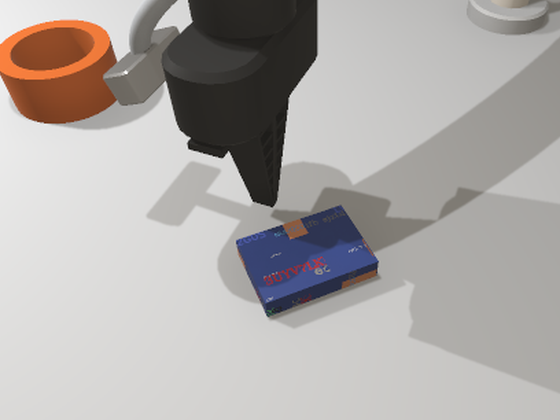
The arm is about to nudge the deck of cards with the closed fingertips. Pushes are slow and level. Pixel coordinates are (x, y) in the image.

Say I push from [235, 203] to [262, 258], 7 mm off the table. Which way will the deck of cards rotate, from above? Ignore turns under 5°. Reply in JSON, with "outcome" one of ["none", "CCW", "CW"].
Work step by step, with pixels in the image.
In the image, it goes mostly down.
The center of mass is at [306, 257].
The push's line passes left of the center of mass.
Pushing down, left of the center of mass, turns it counterclockwise.
Answer: {"outcome": "CCW"}
